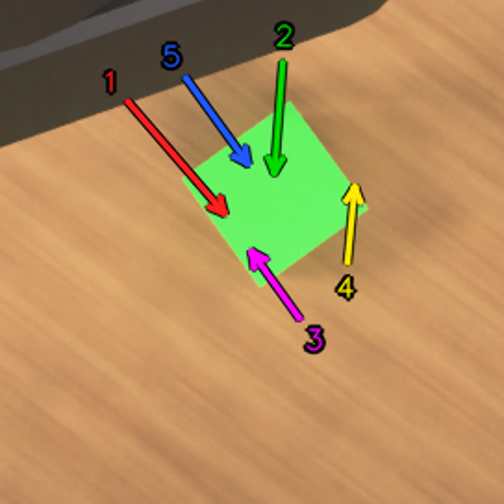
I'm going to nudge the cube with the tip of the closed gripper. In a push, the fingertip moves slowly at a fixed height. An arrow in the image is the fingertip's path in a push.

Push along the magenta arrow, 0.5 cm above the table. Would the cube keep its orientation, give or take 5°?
No

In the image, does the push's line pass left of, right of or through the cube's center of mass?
Left of it

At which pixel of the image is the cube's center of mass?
(274, 194)

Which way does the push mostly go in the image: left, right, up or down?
up

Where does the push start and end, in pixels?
From (299, 318) to (251, 251)
